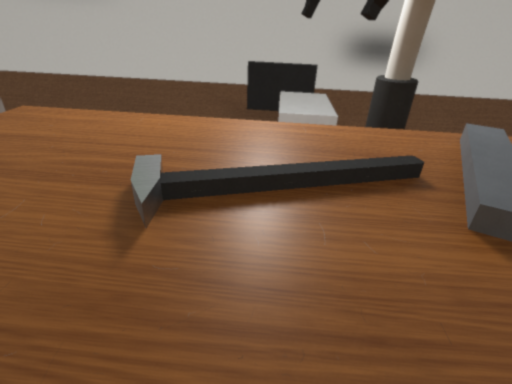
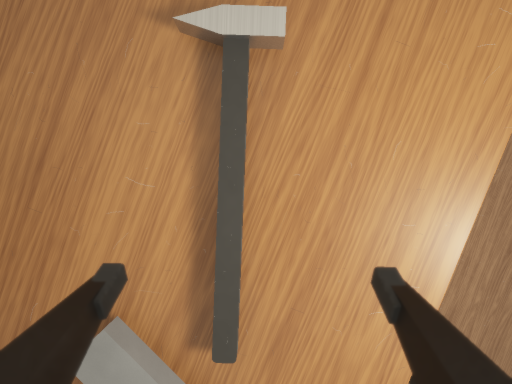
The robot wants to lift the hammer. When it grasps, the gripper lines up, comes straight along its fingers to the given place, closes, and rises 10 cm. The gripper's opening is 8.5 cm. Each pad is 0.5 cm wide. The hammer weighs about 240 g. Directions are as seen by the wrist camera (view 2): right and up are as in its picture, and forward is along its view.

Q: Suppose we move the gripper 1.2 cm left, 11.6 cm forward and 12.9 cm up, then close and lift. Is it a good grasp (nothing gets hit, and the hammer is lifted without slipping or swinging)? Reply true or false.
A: true

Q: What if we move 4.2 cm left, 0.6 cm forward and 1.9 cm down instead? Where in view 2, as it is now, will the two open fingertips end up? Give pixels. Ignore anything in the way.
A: (18, 320) and (249, 323)

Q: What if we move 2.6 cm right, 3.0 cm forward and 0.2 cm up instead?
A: (213, 248) and (403, 251)

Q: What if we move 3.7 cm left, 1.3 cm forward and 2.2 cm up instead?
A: (46, 205) and (264, 208)

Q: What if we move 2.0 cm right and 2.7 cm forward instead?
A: (199, 255) and (394, 257)
